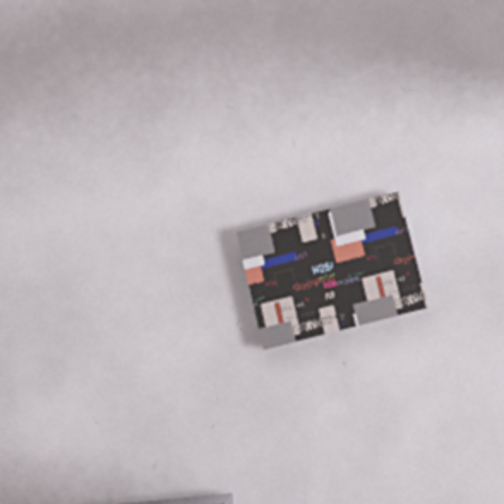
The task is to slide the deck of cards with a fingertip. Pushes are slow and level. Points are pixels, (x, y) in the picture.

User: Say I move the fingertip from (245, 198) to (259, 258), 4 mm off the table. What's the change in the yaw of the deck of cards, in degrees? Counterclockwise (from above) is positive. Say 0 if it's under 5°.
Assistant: 15
